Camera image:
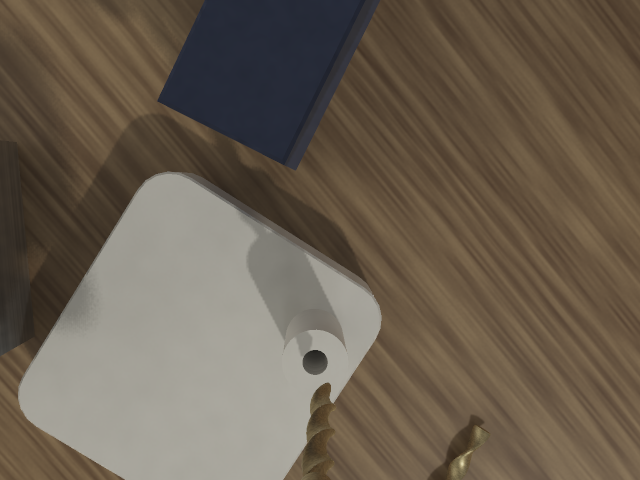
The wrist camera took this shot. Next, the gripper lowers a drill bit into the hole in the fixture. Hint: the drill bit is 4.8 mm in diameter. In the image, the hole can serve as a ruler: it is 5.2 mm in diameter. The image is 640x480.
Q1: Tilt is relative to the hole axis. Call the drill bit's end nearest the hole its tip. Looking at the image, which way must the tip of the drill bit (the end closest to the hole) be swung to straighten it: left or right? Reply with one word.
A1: left
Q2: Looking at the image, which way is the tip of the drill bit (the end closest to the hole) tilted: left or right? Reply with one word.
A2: right
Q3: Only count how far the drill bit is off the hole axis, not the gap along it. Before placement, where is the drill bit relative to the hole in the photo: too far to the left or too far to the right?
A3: It's too far to the right.
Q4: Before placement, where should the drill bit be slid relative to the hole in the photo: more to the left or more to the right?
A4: It should be slid more to the left.
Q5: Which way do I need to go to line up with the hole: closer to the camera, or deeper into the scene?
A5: Closer to the camera.
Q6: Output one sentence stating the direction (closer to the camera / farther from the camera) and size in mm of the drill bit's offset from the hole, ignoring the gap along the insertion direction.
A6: The drill bit is 3.8 mm farther from the camera.
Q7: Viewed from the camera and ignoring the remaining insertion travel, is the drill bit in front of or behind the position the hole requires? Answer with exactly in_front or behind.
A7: behind
